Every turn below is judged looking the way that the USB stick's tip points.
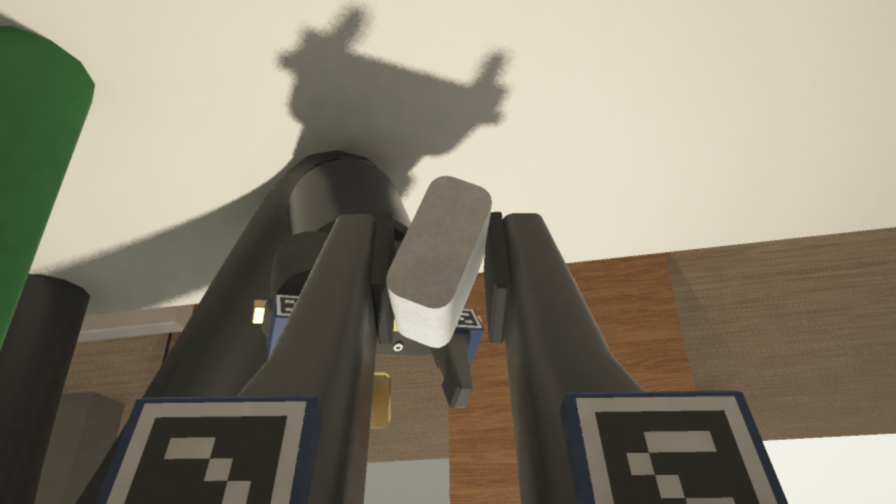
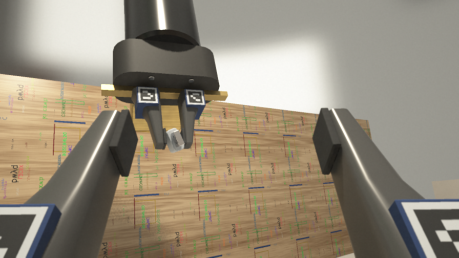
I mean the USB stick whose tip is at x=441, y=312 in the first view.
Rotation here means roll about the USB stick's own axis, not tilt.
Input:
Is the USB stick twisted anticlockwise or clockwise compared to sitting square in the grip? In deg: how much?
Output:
Clockwise, 22 degrees

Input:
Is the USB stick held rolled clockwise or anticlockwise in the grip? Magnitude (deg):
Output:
Clockwise, 22 degrees

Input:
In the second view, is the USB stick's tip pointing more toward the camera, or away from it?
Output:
Toward
